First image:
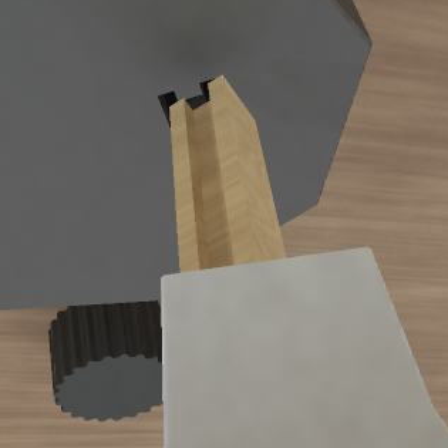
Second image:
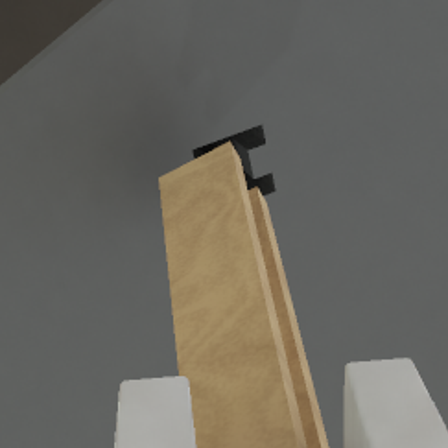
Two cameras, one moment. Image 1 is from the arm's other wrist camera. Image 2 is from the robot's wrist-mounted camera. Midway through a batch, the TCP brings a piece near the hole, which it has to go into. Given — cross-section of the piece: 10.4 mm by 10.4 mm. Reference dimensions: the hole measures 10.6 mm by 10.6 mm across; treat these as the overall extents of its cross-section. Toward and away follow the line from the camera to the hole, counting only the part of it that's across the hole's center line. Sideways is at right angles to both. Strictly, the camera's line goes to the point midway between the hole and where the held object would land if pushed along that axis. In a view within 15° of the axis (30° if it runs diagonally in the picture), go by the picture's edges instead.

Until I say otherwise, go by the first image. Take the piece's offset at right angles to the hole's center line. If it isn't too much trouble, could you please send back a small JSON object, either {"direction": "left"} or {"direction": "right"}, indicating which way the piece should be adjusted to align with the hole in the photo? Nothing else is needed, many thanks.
{"direction": "left"}
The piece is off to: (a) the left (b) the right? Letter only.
b
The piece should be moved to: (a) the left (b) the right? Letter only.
a
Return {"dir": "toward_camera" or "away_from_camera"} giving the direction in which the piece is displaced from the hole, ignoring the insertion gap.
{"dir": "toward_camera"}
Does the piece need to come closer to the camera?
No.
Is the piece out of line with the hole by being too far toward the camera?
Yes
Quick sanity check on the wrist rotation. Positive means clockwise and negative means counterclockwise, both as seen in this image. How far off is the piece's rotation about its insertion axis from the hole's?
-17°
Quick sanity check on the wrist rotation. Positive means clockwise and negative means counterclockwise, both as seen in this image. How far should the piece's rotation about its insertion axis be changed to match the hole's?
17°
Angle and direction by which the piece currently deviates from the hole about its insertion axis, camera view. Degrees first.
17° counterclockwise
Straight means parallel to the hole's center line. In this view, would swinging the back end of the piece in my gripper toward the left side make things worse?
Yes
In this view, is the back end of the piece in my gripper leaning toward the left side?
Yes
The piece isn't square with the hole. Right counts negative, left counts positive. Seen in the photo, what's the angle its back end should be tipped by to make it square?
-3°
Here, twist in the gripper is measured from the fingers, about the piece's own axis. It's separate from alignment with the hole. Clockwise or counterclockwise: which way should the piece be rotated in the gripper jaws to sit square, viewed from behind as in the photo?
Clockwise
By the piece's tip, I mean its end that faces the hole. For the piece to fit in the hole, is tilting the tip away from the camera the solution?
No
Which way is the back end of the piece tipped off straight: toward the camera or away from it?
The back end is tipped toward the camera.
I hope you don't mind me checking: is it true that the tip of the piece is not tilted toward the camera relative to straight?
Yes
